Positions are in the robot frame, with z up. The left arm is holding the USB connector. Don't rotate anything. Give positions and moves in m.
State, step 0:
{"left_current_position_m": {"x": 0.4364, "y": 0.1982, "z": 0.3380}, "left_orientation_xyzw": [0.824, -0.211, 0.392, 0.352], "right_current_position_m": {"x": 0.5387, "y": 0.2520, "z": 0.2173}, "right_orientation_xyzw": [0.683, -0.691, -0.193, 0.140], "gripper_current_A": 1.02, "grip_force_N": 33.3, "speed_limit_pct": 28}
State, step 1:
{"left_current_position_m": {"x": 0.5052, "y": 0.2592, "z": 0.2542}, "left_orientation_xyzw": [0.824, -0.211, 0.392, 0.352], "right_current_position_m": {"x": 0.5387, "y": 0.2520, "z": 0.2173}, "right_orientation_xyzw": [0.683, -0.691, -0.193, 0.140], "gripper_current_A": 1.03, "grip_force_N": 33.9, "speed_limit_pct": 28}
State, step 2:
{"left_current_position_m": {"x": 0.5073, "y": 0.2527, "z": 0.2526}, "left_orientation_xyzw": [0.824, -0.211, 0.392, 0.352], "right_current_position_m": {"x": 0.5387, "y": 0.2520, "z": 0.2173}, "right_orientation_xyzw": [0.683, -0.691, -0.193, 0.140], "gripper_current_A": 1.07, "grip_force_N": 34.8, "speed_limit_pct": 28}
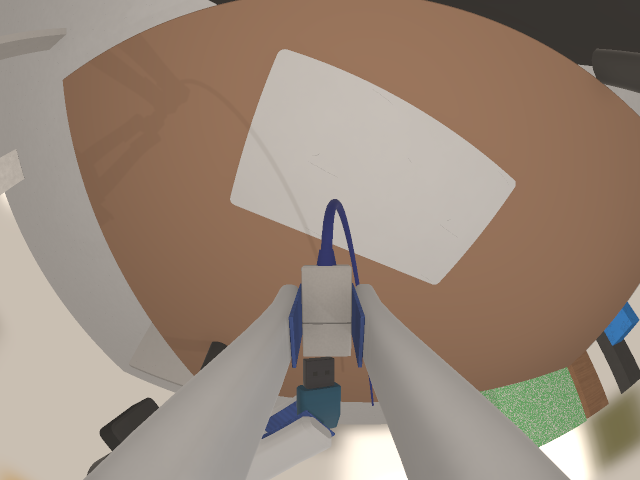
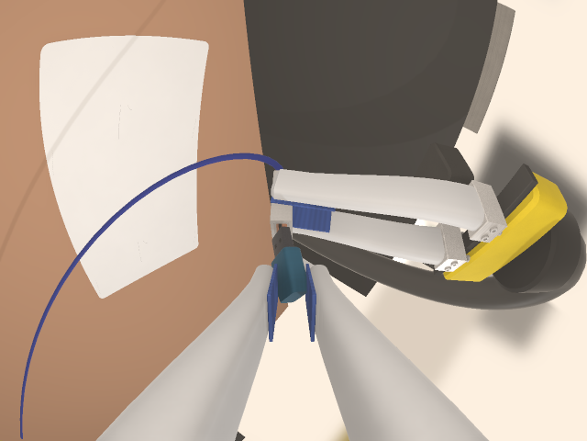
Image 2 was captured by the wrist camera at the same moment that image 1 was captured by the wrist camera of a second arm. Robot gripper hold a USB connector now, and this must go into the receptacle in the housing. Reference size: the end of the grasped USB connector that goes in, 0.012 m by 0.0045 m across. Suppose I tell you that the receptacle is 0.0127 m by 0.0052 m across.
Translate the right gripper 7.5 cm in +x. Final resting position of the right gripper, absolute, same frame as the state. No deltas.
{"x": 0.6137, "y": 0.2520, "z": 0.2173}

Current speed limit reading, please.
28%
